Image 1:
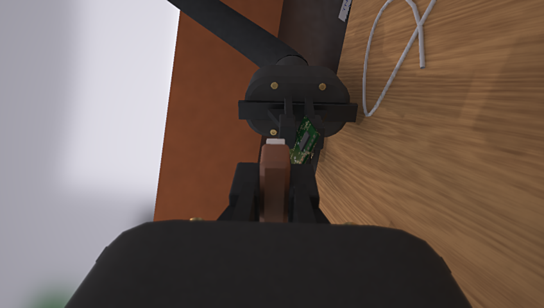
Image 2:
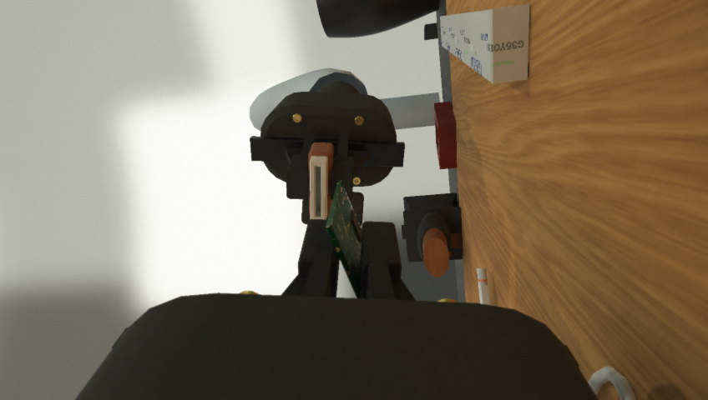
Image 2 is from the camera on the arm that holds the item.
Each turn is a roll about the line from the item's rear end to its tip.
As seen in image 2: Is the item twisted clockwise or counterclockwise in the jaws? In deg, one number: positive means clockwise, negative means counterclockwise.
-24
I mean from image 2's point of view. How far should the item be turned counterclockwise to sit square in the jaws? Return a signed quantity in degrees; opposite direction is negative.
-24
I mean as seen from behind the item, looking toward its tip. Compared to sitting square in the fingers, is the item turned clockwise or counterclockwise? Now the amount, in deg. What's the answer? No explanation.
24 deg counterclockwise
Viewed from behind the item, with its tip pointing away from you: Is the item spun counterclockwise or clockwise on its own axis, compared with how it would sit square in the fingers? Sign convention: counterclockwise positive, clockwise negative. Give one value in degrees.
+24
